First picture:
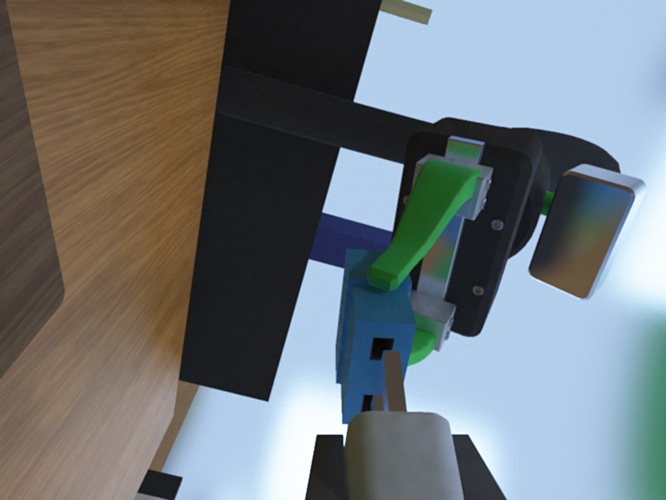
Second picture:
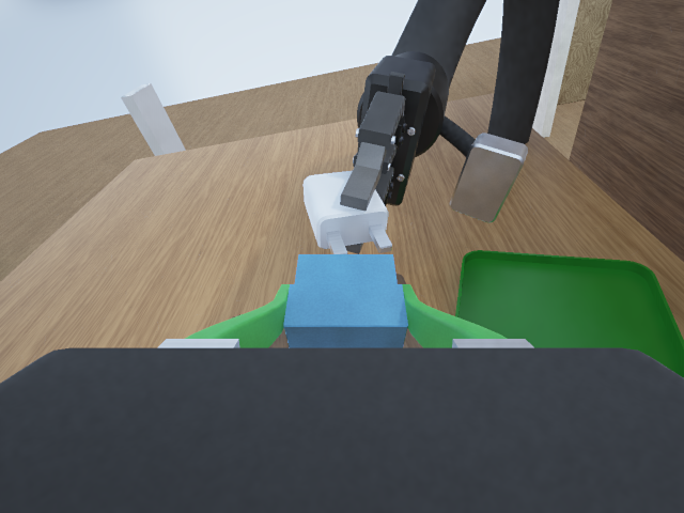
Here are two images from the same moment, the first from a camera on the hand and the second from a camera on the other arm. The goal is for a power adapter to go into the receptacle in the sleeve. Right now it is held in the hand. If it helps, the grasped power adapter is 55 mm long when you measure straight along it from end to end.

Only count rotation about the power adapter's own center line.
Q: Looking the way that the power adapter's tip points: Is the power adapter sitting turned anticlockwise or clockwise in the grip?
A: clockwise
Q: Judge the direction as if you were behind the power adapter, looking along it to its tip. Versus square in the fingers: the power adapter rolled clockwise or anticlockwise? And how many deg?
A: clockwise, 3°
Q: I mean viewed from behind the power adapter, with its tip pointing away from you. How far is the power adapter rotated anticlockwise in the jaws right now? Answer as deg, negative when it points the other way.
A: -3
